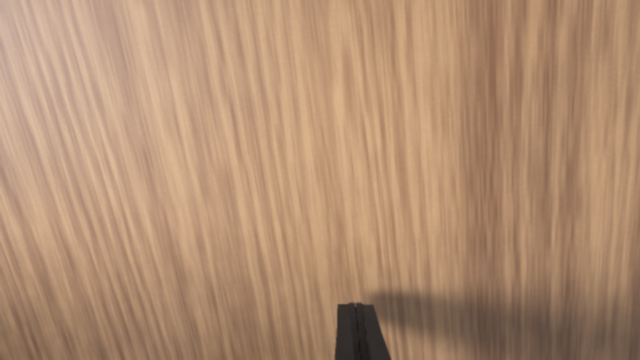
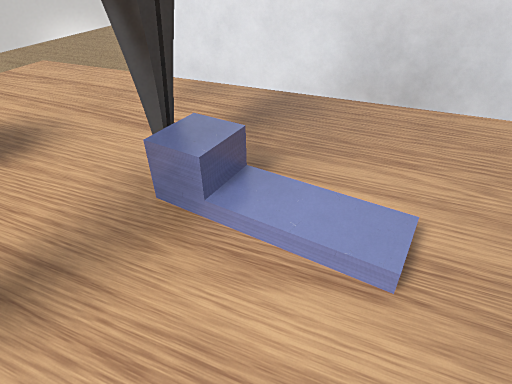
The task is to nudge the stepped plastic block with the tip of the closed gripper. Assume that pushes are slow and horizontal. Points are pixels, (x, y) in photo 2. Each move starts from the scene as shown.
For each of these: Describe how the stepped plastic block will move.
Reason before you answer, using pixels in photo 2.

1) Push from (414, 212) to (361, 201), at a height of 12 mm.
Center of mass: (245, 186)
Looking along the push, its line passes 15 mm right of the center of mass.
The fingertip meets that side 80° from head-on, so it slides along it, and the force ends up near the center of mass.
Answer: It slides along with almost no turn.

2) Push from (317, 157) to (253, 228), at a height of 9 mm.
Center of mass: (245, 186)
Looking along the push, its line passes 22 mm left of the center of mass.
Pushing on the left turns it clockwise.
Answer: It slides, and turns clockwise by about 40° (seen from above).

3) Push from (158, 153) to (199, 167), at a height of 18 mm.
Center of mass: (245, 186)
The line of the push goes through the center of mass.
That leaves almost no lever to turn it.
Answer: It slides along with almost no turn.

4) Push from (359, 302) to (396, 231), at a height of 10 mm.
Center of mass: (245, 186)
Looking along the push, its line passes 95 mm right of the center of mass.
Pushing on the right turns it counterclockwise.
Answer: It slides, and turns counterclockwise by about 20° (seen from above).

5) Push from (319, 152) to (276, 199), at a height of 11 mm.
Center of mass: (245, 186)
Looking along the push, its line passes 22 mm left of the center of mass.
Pushing on the left turns it clockwise.
Answer: It slides, and turns clockwise by about 20° (seen from above).

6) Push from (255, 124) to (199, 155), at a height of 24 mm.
Center of mass: (245, 186)
Looking along the push, its line passes 43 mm right of the center of mass.
Pushing on the right turns it counterclockwise.
Answer: It slides, and turns counterclockwise by about 15° (seen from above).

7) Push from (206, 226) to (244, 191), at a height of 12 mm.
Center of mass: (245, 186)
The line of the push goes through the center of mass.
That leaves almost no lever to turn it.
Answer: It slides along with almost no turn.
